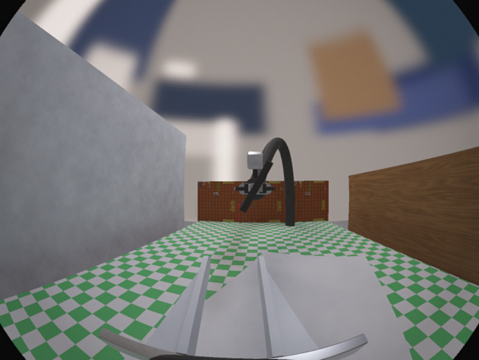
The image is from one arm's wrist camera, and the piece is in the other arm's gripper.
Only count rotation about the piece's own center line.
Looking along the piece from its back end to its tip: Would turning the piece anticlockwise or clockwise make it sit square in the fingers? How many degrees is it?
Clockwise, 30°
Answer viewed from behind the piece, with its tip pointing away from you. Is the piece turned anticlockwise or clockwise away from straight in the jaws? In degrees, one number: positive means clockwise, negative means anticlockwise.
-30
